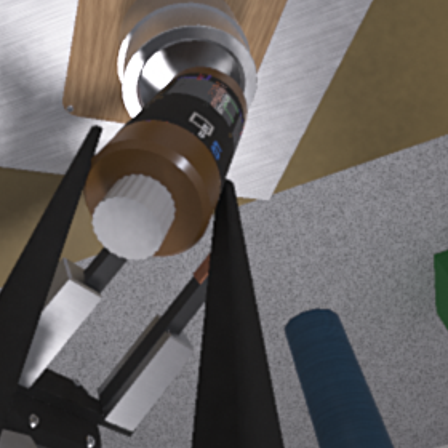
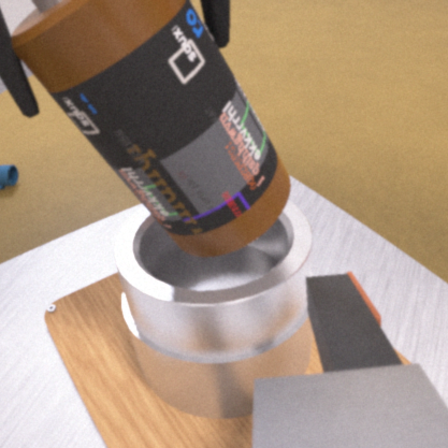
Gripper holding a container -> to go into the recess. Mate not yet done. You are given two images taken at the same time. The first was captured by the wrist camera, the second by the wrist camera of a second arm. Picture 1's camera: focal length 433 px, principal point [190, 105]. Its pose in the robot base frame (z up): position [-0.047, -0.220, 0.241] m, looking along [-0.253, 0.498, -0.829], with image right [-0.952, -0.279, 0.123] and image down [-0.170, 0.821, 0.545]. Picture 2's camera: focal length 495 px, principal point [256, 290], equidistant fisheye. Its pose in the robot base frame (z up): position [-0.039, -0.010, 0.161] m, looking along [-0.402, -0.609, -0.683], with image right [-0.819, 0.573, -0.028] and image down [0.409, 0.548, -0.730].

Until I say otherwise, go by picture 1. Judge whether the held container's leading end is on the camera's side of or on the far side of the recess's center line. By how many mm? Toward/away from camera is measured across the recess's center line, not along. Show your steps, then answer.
Picture 1: leading end at [204, 107], recess at [191, 89]
Picture 2: leading end at [232, 208], recess at [212, 234]
Let g be the gap along the axis, d the offset away from picture 1's camera, and s the offset to the right in picture 1
s ≈ 3.9 mm
In picture 1 it looks 9.8 mm out along the axis: 0.53 g + 0.85 d - 0.02 s = 9.8
In picture 2 it looks 7.5 mm out along the axis: 0.81 g - 0.33 d + 0.49 s = 7.5
Solving: g = 9.3 mm, d = 5.8 mm
=> Far side, 5.8 mm
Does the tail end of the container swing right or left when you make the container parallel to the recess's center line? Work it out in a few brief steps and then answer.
Leading end at [204, 107]
50 mm back along its center line: [173, 156]
If it were straight, that would be at [224, 181]
The difference has a component of 43.4 px left
At about 2.73 px/mm, that's 43.4 / 2.73 = 15.9 mm
Its tail end leans asin(15.9 / 50) = 19° that way, so its leading end points right
=> Right
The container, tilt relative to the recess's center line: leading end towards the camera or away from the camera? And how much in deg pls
Away, 17°
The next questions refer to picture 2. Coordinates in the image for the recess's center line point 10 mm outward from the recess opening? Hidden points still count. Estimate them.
[209, 208]
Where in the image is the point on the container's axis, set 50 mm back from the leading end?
[144, 82]
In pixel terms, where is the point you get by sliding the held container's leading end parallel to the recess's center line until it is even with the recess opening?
[234, 232]
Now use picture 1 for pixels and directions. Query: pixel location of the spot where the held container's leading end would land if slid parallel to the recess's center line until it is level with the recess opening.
[201, 97]
